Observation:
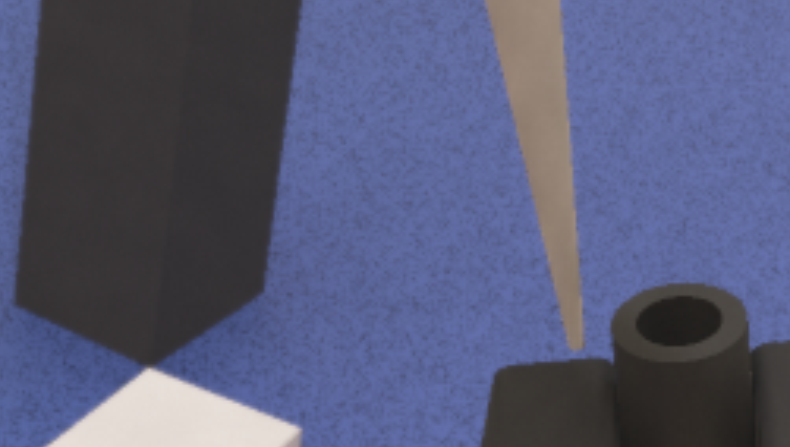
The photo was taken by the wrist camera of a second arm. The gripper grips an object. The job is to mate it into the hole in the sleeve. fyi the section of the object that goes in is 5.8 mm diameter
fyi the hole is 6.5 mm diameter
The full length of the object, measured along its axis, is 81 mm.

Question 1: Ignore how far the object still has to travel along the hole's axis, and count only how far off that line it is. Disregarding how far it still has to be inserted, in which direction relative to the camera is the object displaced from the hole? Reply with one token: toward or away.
toward
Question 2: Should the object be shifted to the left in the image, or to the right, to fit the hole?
It should be shifted to the right.
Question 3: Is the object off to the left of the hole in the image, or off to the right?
It's off to the left.
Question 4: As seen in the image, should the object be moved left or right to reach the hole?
Right
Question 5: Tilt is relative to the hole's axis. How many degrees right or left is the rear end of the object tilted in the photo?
2.6° left.
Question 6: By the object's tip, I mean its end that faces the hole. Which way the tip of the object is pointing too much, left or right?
It points too much to the right.
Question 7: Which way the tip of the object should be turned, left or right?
It should be turned to the left.
